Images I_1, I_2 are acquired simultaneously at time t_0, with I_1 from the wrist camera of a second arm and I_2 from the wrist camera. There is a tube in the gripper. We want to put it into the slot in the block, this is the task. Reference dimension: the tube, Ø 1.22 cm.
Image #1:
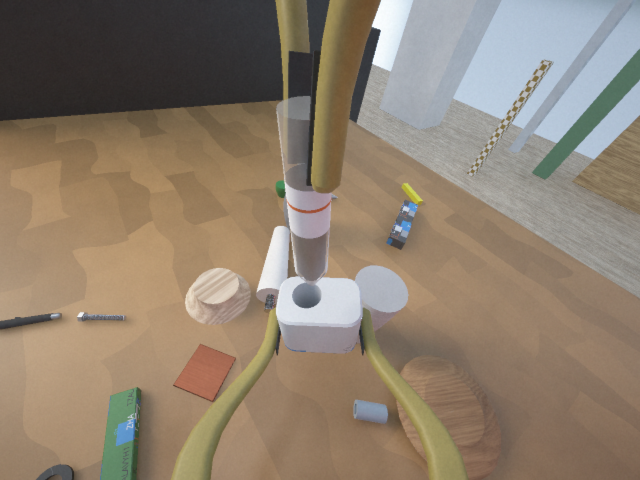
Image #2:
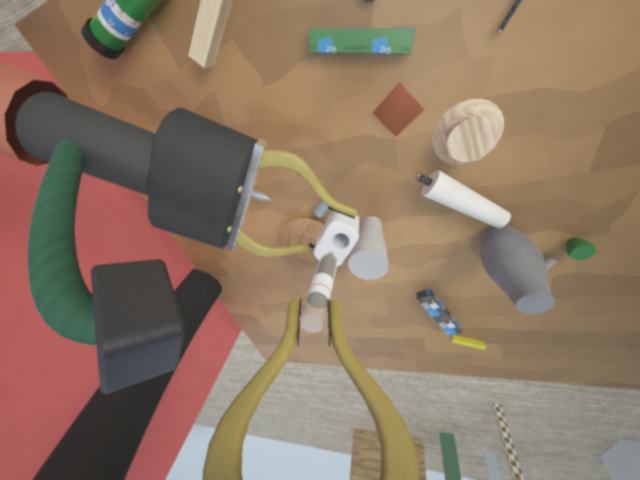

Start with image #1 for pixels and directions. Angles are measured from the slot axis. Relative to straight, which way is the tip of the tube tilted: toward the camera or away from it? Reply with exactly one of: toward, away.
away
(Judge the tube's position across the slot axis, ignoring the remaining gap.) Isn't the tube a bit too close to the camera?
Yes
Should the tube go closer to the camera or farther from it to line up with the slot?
Farther
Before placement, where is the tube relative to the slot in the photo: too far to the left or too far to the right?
It's too far to the right.
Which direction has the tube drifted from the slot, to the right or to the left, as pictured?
It has drifted to the right.
